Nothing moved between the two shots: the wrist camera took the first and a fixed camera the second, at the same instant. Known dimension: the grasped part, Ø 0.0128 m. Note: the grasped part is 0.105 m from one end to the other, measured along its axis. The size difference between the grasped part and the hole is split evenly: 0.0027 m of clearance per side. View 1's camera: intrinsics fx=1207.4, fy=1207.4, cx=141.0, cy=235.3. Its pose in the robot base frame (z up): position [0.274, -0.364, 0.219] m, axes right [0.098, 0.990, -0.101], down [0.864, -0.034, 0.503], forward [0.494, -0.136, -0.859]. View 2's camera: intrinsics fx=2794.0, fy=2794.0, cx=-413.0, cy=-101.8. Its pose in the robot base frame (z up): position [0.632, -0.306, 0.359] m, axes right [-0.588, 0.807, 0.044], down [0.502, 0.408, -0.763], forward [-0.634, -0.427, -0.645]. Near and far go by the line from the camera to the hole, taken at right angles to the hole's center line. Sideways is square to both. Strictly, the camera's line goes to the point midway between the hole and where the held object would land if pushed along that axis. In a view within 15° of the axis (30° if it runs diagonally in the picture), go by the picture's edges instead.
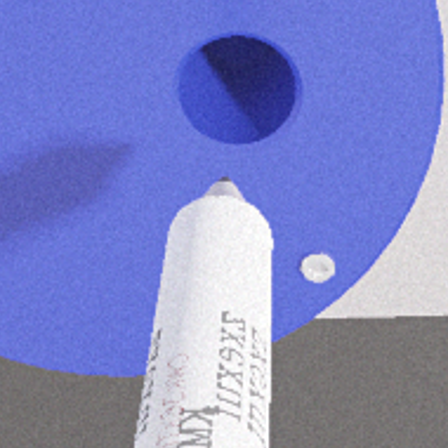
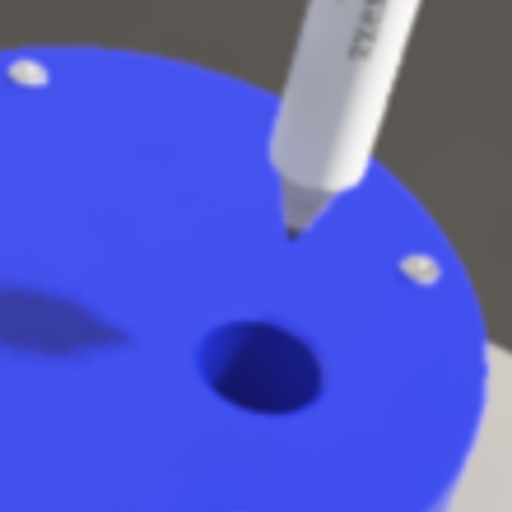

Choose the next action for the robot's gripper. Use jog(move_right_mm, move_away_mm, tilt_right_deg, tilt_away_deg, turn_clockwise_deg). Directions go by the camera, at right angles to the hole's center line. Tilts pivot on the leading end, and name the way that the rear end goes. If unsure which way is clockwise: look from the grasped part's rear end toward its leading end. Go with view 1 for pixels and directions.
jog(0.6, -1.0, 0, 0, 0)
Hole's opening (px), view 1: (236, 94)
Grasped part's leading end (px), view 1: (225, 179)
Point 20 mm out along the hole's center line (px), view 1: (232, 151)
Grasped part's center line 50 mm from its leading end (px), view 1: (204, 412)
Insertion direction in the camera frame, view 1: [0.10, -0.50, 0.86]
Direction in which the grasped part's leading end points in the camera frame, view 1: [0.10, -0.50, 0.86]
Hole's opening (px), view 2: (260, 362)
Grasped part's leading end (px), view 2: (291, 239)
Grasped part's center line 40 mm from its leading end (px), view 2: (354, 31)
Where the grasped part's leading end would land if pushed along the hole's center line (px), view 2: (253, 363)
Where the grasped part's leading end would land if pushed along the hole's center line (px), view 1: (232, 99)
